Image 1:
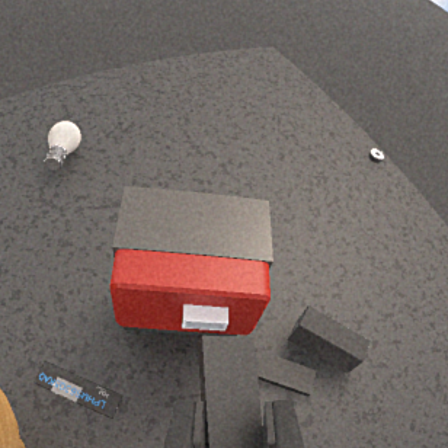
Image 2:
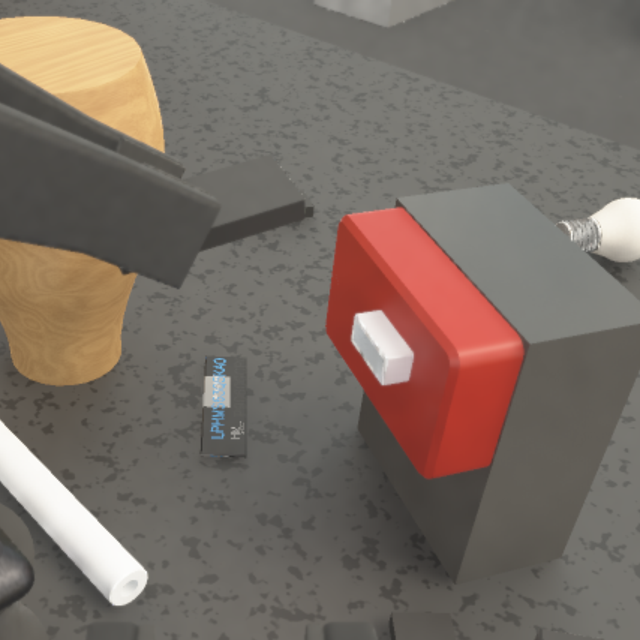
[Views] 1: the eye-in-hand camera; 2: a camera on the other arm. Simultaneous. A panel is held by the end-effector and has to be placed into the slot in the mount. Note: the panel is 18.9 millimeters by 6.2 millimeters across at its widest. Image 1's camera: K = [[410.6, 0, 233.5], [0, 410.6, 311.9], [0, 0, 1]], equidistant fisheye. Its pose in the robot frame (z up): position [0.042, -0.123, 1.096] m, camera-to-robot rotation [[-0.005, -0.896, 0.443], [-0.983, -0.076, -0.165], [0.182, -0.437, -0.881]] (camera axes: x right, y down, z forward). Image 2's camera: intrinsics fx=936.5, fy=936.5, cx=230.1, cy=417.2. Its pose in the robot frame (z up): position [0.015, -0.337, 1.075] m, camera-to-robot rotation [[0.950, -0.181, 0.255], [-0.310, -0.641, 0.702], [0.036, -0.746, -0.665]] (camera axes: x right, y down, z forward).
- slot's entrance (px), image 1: [204, 325]
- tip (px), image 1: [225, 338]
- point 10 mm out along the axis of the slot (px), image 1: [204, 344]
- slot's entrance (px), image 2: [368, 349]
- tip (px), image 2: [287, 186]
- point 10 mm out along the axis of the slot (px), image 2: [336, 355]
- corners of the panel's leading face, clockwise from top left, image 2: [271, 153], [306, 199], [304, 219], [271, 174]
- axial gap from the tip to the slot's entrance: 30.5 mm
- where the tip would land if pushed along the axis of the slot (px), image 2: [400, 172]
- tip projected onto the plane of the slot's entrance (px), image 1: [226, 264]
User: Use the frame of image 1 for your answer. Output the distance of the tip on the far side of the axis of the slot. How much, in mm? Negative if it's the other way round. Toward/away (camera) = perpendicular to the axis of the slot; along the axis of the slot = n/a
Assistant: -56.8
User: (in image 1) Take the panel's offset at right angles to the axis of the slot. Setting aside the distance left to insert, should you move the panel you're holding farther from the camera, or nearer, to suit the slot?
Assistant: Farther
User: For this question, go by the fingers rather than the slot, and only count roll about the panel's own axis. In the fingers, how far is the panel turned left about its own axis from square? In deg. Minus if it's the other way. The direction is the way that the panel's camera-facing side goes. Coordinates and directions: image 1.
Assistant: -20
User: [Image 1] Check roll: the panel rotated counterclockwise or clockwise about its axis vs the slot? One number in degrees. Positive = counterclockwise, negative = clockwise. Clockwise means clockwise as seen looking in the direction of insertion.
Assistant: -9
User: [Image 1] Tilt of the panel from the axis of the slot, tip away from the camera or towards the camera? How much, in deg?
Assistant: towards, 8°
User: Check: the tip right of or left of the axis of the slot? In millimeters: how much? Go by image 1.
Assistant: right, 8.9 mm
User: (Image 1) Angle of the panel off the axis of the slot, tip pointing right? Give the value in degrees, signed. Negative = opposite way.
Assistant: -4
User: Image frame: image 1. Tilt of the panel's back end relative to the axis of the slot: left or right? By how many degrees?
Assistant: right, 4°
